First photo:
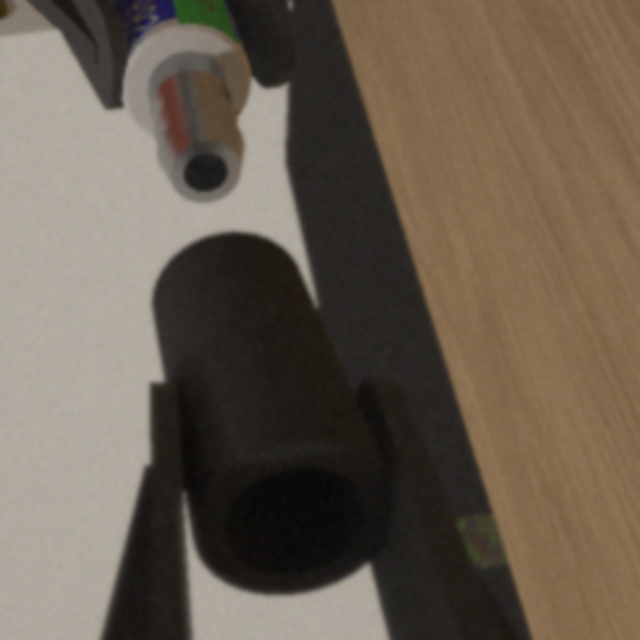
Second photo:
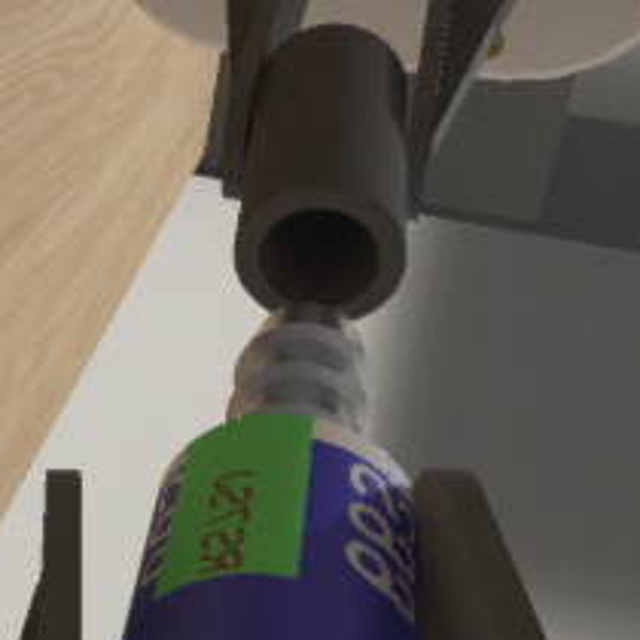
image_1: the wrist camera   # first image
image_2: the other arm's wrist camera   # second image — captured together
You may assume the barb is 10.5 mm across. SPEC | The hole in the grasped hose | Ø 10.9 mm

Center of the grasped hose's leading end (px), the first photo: (227, 297)
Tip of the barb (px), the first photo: (205, 173)
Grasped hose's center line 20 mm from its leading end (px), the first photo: (265, 422)
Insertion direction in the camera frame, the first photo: [-0.07, -0.62, 0.78]
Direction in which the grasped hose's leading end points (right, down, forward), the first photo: [-0.09, -0.53, 0.84]
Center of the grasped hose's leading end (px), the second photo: (318, 259)
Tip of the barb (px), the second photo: (307, 348)
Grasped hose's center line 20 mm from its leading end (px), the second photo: (328, 147)
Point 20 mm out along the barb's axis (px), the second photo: (321, 231)
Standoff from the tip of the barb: 19.7 mm
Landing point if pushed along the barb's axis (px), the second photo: (304, 377)
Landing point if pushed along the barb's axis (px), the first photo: (205, 193)
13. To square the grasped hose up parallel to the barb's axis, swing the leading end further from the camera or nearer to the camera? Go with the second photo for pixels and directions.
Nearer
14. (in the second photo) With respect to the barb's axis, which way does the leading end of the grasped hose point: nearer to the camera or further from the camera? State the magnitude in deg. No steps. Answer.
6° further
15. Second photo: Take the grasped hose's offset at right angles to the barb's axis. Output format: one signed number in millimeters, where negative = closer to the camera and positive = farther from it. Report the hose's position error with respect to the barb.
2.7
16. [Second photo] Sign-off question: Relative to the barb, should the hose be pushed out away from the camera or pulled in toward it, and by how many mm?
In toward the camera, 2.7 mm
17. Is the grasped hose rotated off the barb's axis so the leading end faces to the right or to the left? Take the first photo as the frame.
Left
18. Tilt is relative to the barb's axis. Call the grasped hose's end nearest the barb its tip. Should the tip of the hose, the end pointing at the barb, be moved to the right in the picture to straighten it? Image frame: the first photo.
Yes
